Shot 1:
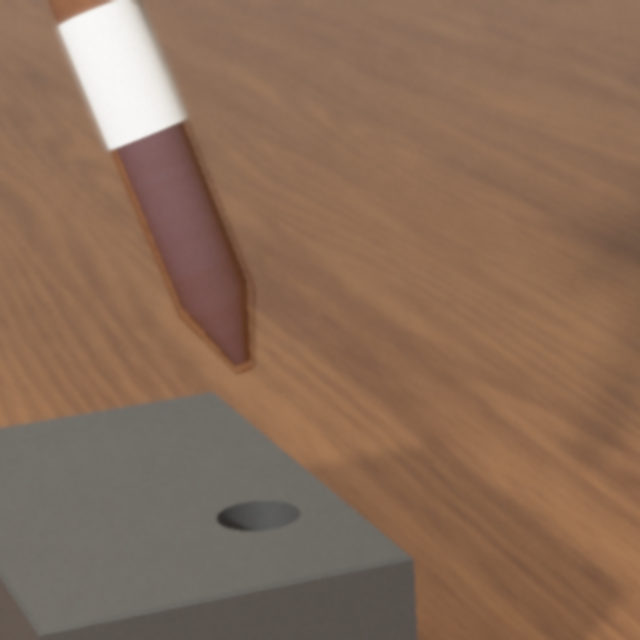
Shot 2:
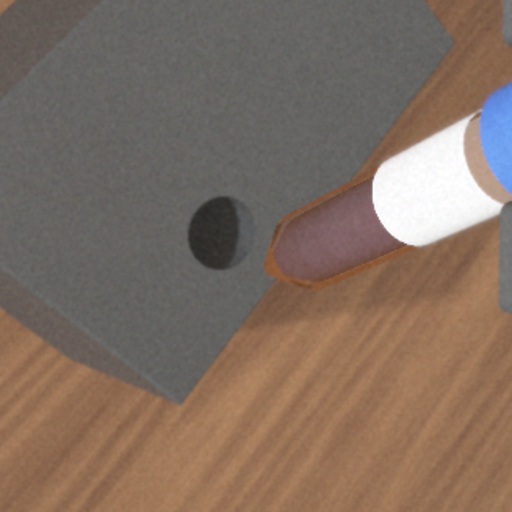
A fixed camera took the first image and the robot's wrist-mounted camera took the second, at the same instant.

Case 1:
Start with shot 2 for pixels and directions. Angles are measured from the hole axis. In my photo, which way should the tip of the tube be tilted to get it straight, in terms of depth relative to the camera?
Toward the camera
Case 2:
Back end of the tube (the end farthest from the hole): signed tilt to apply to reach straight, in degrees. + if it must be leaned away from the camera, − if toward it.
6°
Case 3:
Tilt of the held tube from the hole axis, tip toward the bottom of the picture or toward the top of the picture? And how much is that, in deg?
down, 19 degrees
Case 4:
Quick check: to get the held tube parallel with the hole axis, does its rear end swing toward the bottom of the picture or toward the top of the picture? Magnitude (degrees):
down, 19 degrees
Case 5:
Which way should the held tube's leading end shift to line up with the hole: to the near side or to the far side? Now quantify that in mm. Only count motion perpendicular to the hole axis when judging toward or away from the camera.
far side, 3 mm
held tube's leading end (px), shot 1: [245, 370]
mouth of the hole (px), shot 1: [258, 515]
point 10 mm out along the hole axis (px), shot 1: [251, 426]
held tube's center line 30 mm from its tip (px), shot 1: [130, 88]
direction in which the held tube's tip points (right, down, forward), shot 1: [0.36, 0.91, 0.22]
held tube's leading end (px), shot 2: [272, 266]
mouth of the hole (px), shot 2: [222, 233]
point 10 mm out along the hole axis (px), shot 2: [267, 240]
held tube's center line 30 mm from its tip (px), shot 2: [443, 185]
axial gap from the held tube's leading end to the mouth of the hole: 17 mm
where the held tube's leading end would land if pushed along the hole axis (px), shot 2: [192, 250]
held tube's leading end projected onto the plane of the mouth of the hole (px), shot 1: [257, 530]
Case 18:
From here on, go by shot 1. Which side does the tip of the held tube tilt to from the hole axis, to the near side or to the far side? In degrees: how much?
near side, 9 degrees
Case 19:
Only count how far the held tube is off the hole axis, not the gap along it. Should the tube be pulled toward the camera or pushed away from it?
pushed
